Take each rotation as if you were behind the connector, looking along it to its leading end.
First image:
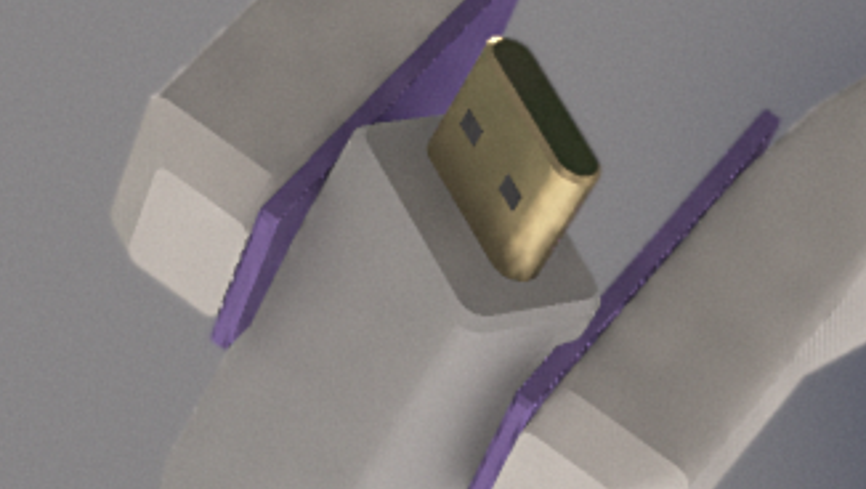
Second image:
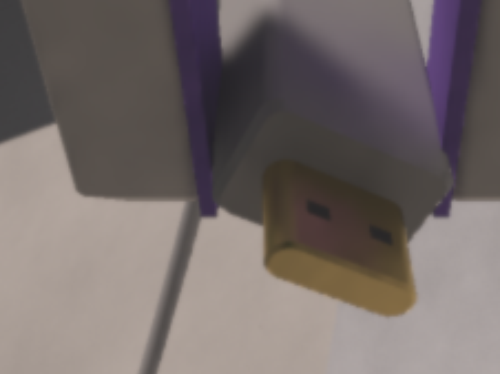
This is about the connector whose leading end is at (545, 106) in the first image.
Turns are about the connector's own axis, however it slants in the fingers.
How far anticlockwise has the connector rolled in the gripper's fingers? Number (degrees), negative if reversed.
29
